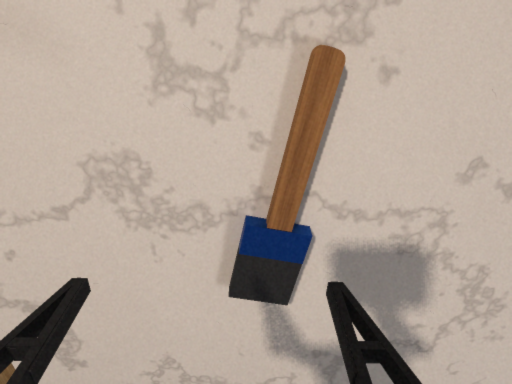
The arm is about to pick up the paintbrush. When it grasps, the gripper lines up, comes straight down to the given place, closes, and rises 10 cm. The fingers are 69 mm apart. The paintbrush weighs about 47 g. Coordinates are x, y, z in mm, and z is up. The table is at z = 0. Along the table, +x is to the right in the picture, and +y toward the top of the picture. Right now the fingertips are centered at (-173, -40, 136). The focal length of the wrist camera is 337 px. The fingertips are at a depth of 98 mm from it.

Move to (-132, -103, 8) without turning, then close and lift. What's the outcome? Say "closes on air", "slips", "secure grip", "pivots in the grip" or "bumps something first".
secure grip

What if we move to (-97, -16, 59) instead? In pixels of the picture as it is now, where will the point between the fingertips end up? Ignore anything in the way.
(388, 127)

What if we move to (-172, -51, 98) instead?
(223, 239)
